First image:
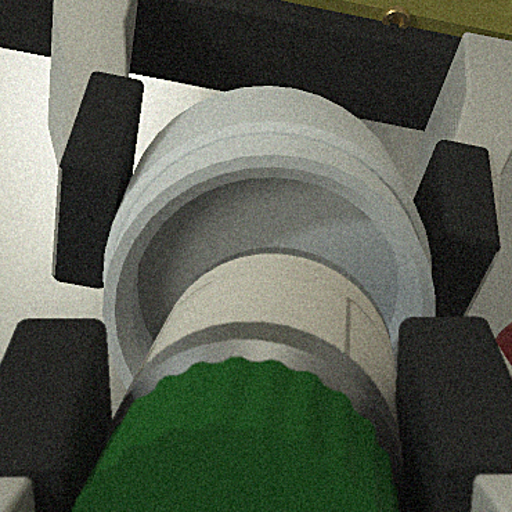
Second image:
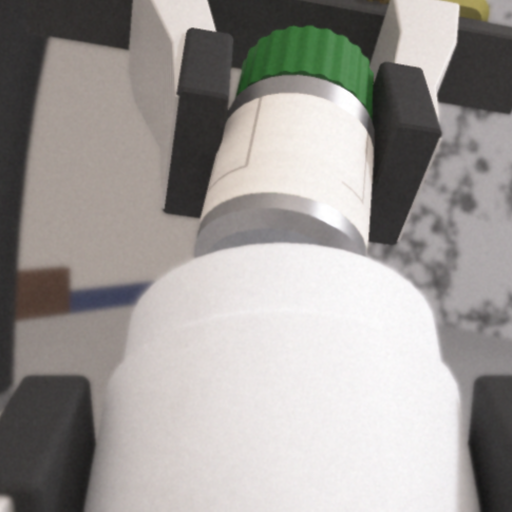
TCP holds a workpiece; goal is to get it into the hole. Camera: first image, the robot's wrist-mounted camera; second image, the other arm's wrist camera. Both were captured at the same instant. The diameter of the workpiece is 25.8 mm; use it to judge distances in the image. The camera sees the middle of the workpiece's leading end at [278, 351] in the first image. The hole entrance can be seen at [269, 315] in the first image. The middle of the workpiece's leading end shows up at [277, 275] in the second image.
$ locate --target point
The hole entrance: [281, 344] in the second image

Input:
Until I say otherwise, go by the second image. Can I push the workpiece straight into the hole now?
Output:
Not yet. Tilt the workpiece's tail end 7.0 degrees to the left and 3.7 degrees away from the viewer, pivoting on its leading end. Then push it straight in.
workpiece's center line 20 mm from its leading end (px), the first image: [261, 431]
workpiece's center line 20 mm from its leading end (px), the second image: [292, 176]
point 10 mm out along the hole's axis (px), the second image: [281, 287]
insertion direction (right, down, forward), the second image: [0.00, 0.73, -0.68]
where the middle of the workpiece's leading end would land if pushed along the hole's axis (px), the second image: [276, 340]
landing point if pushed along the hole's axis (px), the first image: [276, 309]
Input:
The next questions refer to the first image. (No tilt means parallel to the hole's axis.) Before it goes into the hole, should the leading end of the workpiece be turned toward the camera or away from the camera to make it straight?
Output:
toward
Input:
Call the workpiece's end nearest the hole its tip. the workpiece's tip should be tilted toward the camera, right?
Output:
yes
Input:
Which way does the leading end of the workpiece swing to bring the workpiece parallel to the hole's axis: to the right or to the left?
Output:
left
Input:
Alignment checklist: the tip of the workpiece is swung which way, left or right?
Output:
right
